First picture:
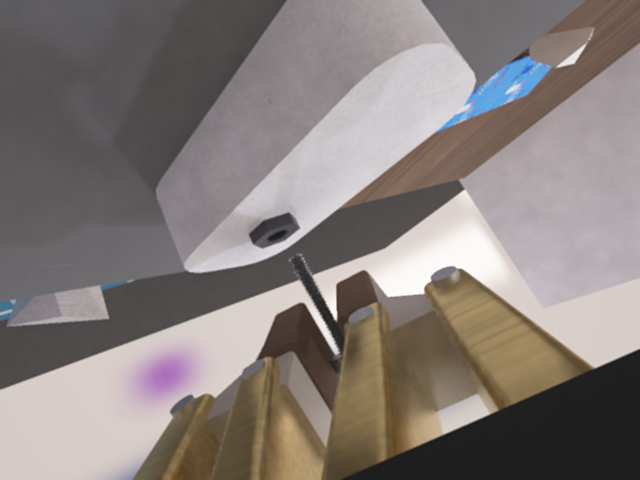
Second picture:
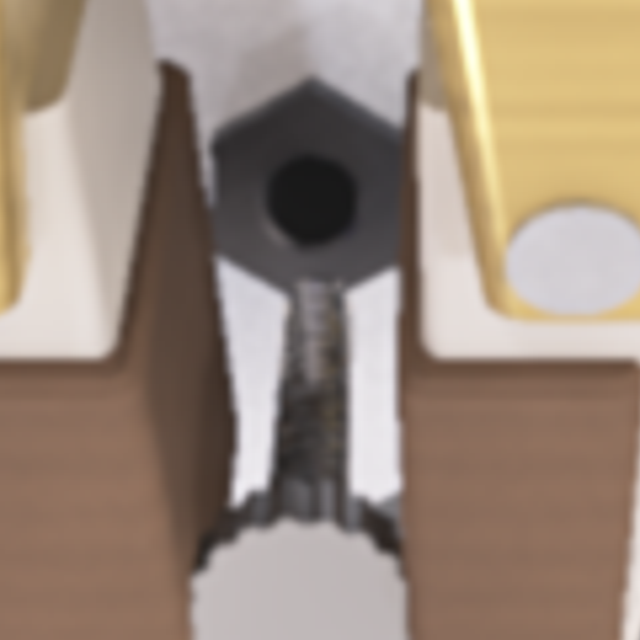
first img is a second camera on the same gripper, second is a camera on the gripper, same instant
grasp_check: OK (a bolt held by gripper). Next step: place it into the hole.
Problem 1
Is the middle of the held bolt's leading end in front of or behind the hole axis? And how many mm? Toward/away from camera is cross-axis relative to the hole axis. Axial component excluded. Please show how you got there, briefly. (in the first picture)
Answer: The first picture: leading end at (294, 257), hole at (277, 236)
The second picture: leading end at (318, 308), hole at (310, 203)
Let g be the gap along the axis, d the offset away from the first picture's camera, and s the offset to the right in the first picture
s ≈ 1.6 mm
In the first picture it looks 6.7 mm out along the axis: 0.95 g + 0.31 d = 6.7
In the second picture it looks 5.5 mm out along the axis: 0.32 g + 0.95 d - 0.03 s = 5.5
Solving: g = 5.8 mm, d = 3.9 mm
So: 3.9 mm behind
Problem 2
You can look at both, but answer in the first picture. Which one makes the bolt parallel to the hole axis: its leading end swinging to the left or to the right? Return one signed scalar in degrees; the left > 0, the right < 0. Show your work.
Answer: Leading end at (294, 257)
20 mm back along its center line: (333, 326)
If it were straight, that would be at (329, 329)
The difference has a component of 4.6 px to the right
At about 4.09 px/mm, that's 4.6 / 4.09 = 1.1 mm
Its back end leans asin(1.1 / 20) = 3° that way, so its leading end points to the left
So: -3
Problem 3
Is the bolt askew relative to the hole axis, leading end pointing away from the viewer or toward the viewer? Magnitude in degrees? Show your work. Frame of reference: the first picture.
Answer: If it were straight, the bolt would be seen about 76° from end-on
It's seen about 80° from end-on
Its back end leans 80 - 76 = 4° away from the viewer, so its leading end points toward the viewer
So: 4° toward
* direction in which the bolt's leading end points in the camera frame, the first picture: [-0.49, -0.85, 0.18]
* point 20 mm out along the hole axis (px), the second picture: (280, 335)
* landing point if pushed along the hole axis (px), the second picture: (325, 272)
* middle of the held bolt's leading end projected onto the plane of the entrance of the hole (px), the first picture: (285, 237)
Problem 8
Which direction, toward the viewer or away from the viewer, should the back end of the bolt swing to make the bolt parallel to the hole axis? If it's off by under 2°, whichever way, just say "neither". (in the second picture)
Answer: toward
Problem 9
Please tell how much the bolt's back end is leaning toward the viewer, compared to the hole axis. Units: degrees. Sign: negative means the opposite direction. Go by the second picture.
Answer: -4
